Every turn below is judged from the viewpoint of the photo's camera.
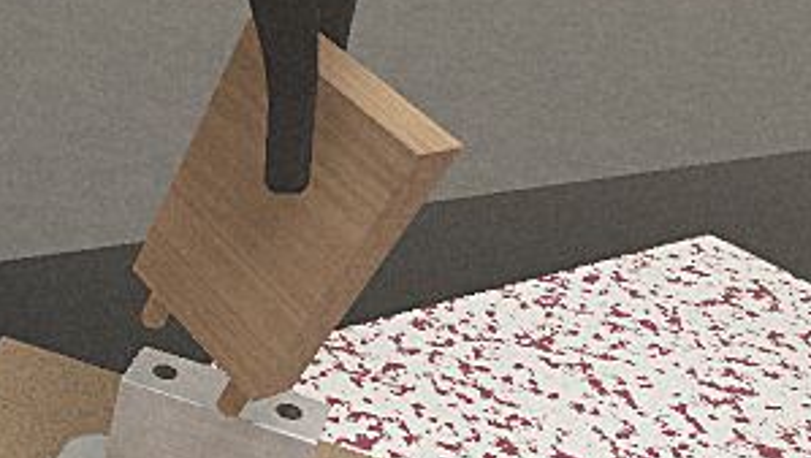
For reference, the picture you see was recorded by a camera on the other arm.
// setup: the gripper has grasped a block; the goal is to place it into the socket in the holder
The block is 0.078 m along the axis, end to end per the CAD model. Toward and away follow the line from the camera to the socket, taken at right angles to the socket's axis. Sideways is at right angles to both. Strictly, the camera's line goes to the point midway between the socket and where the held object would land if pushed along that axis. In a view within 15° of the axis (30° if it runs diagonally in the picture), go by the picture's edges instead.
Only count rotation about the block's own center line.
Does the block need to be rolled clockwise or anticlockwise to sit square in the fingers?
anticlockwise
